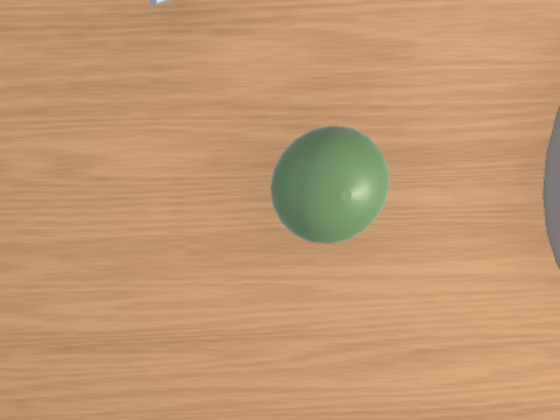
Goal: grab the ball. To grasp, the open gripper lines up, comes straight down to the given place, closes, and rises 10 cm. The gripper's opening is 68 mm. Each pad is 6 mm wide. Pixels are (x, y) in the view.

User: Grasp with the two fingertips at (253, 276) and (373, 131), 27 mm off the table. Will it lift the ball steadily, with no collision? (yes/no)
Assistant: yes
